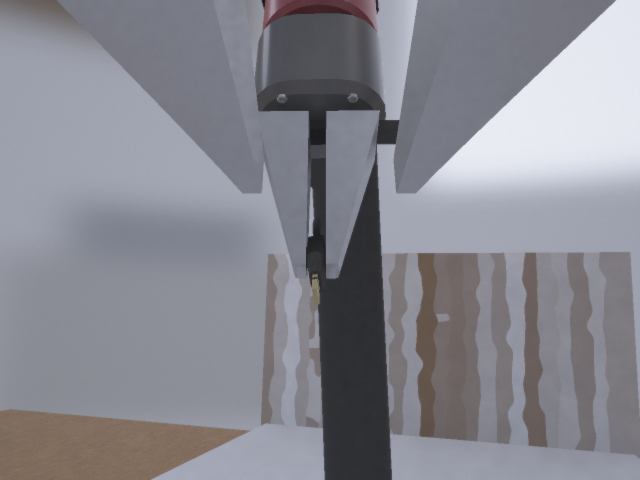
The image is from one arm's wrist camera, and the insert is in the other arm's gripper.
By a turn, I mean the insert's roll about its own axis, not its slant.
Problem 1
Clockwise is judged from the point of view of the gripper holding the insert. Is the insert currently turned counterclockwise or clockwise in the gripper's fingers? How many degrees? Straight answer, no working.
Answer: clockwise, 7 deg
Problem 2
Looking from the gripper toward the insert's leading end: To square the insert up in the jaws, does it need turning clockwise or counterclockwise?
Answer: counterclockwise
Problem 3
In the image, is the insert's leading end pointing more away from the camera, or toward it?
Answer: toward
